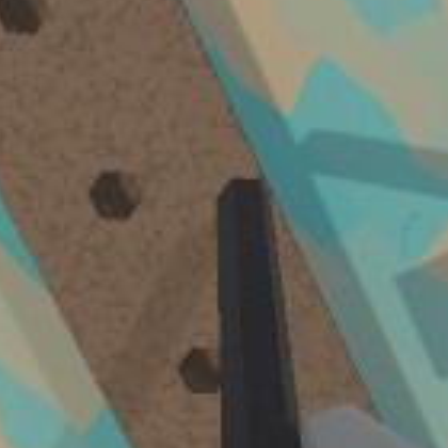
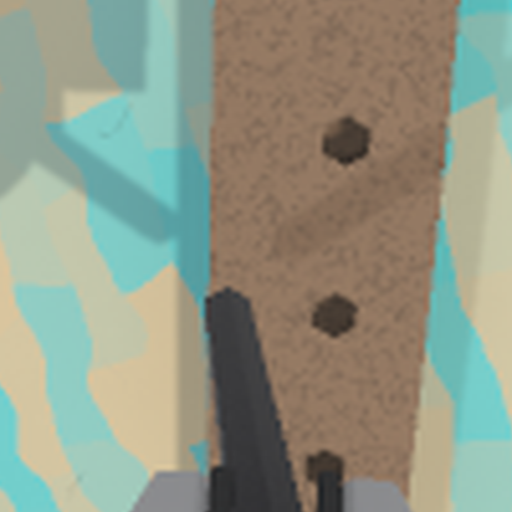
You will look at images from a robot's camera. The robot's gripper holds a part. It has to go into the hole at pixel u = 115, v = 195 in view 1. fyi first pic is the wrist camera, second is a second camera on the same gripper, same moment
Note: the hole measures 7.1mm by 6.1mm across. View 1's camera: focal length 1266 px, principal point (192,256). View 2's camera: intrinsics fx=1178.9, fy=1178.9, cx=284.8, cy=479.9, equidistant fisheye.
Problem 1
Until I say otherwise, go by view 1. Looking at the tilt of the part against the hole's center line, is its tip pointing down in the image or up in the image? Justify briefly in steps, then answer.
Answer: Tip at (243,199)
50 mm back along its center line: (260,422)
If it were straight, that would be at (269,312)
The difference has a component of 114.0 px down in the image
At about 11.98 px/mm, that's 114.0 / 11.98 = 9.5 mm
Its tail end leans asin(9.5 / 50) = 11° that way, so its tip points up in the image
Answer: up
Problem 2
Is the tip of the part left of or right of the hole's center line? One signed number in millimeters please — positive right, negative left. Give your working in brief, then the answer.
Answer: Tip at (243,199), hole at (115,195)
Gap along the axis ≈ 11.2 mm
Pushed straight in, it lands at (240,184)
Its miss has a component of 125.0 px right
Scale that way ≈ 7.94 px/mm
Offset = 125.0 / 7.94 = 15.7 mm
Answer: 15.7
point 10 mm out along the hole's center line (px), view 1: (110,210)
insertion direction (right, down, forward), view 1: [0.00, -0.22, 0.98]
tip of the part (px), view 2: (226,309)
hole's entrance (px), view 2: (335,315)
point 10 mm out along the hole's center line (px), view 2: (337,347)
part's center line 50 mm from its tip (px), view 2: (253,458)
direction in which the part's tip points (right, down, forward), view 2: [-0.09, -0.40, 0.91]
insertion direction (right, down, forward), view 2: [0.00, -0.55, 0.84]
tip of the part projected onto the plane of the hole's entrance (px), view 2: (230,275)
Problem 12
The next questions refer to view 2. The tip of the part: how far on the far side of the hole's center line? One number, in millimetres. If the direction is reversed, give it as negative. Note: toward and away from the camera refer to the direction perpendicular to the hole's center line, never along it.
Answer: -6.0
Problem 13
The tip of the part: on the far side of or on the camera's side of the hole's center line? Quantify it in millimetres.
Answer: camera's side, 6.0 mm
